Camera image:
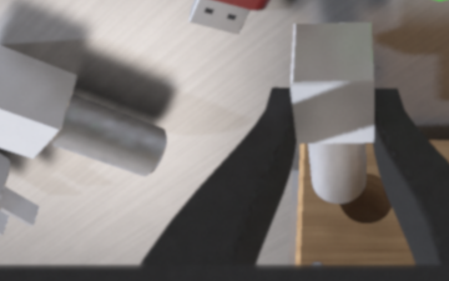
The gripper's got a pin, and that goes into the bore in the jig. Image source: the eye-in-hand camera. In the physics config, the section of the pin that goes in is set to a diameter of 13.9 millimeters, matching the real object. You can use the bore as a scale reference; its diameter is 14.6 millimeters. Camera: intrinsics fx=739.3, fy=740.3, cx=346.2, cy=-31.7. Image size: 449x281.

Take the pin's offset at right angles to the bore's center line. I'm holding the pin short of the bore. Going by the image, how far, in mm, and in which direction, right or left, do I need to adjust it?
7.2 mm, right
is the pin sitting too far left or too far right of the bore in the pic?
too far left
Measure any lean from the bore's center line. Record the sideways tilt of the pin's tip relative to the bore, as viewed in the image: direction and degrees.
Right, 2.7°
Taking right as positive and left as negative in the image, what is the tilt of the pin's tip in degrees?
2.7°
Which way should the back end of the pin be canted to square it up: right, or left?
It should be canted right.
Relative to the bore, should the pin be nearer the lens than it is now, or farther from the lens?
Farther
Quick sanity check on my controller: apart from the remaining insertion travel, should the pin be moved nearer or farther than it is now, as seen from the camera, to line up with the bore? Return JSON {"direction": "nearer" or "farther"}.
{"direction": "farther"}
